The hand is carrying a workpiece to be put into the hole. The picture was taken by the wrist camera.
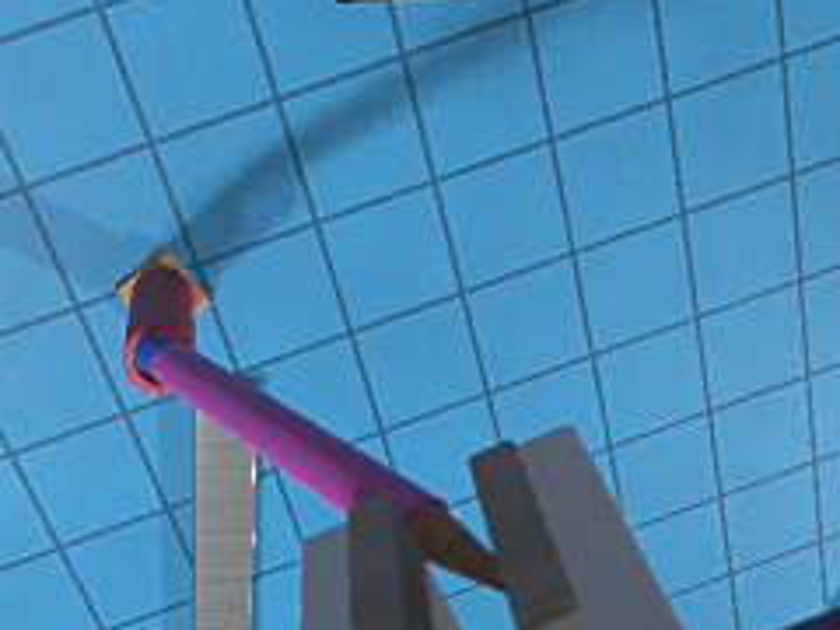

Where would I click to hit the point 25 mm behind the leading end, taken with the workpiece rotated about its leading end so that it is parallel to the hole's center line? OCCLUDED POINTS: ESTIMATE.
(150, 392)
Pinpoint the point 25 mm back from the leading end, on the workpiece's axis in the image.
(199, 381)
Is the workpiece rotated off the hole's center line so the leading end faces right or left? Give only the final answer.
Left
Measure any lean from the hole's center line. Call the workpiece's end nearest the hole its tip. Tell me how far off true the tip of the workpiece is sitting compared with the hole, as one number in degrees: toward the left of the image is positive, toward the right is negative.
21°
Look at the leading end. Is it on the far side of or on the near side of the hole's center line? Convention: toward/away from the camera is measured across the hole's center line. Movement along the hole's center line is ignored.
Near side
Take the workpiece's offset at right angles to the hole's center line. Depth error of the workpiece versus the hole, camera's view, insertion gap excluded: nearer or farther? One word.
nearer
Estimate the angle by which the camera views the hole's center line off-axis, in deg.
19
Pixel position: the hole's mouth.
(160, 360)
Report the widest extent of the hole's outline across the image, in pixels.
51
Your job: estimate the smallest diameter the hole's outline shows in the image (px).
47
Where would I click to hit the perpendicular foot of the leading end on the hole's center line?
(160, 364)
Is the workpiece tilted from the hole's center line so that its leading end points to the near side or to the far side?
Far side
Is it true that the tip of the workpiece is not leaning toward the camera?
Yes
